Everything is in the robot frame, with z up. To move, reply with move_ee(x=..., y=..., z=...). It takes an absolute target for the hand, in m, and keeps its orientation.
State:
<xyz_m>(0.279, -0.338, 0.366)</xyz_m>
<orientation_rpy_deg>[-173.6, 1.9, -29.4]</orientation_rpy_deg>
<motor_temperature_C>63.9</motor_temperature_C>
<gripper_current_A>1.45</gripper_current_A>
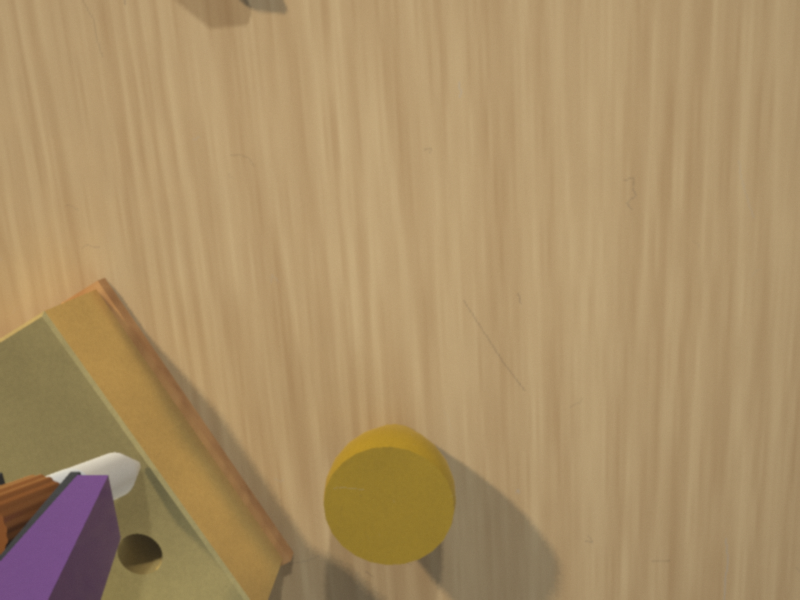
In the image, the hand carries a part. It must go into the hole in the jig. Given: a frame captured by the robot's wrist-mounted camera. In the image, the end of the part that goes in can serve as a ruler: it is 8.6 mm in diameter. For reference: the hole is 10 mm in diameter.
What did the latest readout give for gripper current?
1.45 A
